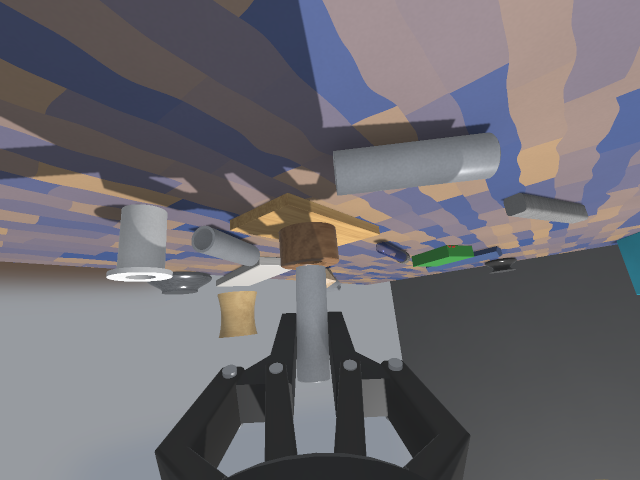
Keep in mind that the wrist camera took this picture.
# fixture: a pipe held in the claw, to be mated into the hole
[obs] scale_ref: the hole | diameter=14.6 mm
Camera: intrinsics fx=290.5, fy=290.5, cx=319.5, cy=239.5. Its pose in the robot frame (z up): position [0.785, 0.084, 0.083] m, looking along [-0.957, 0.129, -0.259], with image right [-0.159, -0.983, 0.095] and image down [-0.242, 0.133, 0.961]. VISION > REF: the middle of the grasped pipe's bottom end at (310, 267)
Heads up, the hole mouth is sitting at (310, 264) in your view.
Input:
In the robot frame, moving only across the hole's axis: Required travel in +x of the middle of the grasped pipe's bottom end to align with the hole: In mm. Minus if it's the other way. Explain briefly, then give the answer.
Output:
Move right ≈ -0.1 mm, along [-0.18, -0.98, 0.00]
Move away from the camera ≈ 14.0 mm, along [-0.98, 0.18, 0.00]
x: -0.1 × -0.18 + 14.0 × -0.98 = -13.7 mm
=> -13.7

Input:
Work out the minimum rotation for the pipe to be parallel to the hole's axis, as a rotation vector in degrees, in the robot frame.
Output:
[3, -1, 0]

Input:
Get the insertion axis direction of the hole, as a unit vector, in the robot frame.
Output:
[0.00, 0.00, -1.00]

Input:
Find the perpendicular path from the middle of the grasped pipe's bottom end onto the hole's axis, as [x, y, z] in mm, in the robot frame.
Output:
[-13.8, 2.5, 0.0]

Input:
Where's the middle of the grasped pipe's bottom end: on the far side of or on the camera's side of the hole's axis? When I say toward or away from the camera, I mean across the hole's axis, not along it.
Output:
camera's side

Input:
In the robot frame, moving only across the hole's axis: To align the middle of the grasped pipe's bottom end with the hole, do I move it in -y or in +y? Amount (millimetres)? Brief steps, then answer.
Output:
Move right ≈ -0.1 mm, along [-0.18, -0.98, 0.00]
Move away from the camera ≈ 14.0 mm, along [-0.98, 0.18, 0.00]
y: -0.1 × -0.98 + 14.0 × 0.18 = 2.6 mm
=> +y, 2.6 mm

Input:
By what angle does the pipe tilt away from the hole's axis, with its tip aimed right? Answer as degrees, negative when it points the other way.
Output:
3
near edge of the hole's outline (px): (310, 261)
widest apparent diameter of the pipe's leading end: 30 px
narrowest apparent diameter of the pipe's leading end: 5 px
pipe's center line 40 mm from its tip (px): (313, 357)
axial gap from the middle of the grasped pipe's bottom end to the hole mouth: 4.2 mm
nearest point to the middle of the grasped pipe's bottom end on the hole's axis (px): (310, 272)
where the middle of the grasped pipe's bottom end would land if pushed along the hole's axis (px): (309, 259)
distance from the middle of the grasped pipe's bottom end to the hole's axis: 14.0 mm
